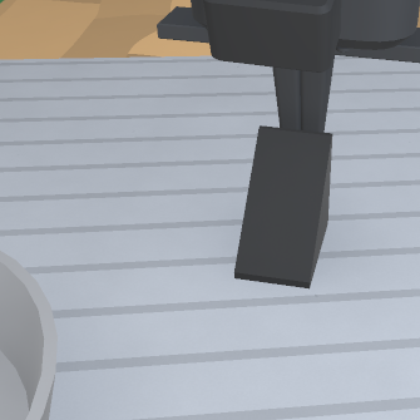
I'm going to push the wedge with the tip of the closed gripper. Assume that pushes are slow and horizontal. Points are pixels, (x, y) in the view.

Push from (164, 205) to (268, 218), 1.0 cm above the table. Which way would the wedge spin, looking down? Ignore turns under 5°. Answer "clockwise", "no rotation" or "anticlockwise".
no rotation
